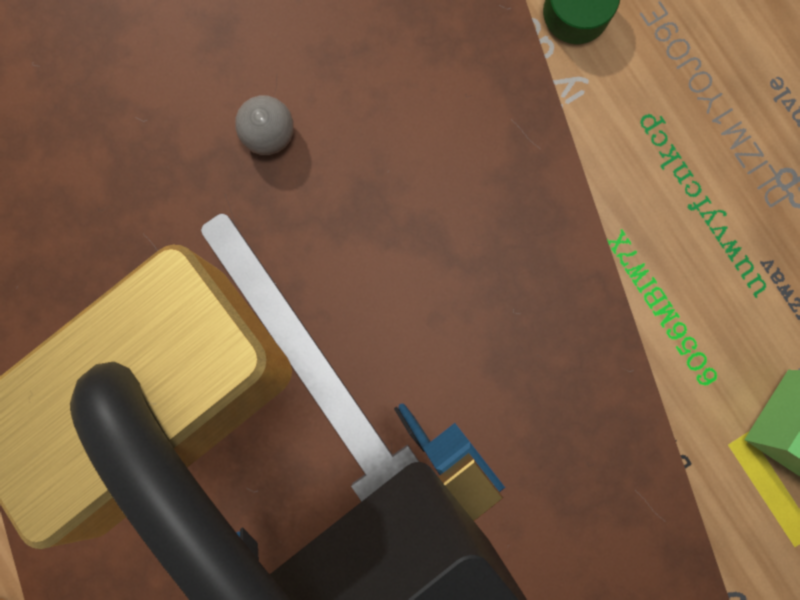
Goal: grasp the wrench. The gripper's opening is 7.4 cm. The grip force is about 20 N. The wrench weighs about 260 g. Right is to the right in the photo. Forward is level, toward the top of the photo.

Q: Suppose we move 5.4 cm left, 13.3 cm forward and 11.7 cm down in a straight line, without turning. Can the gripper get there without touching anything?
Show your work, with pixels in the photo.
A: Path of the gripper's tip: (325, 475) to (251, 201)
Height above the table: 10.3 cm to -1.4 cm
After 16.1 cm, a finger hits the table at (319, 190).
Answer: No.
